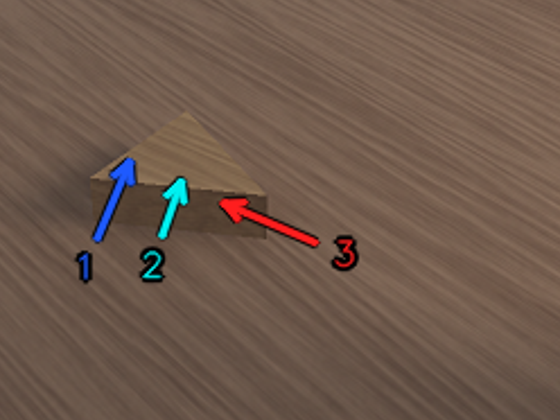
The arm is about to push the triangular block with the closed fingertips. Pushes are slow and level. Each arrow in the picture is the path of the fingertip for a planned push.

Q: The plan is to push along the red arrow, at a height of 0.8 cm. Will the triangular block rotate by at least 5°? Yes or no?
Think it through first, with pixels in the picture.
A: The push goes from (315, 242) to (224, 203).
In the picture, it goes mostly left.
The center of mass is at (181, 181). Projected to the push's height, it's at (181, 186).
The push's line passes through the center of mass.
Pushing left, through the center of mass, slides it with almost no turn.
Answer: No
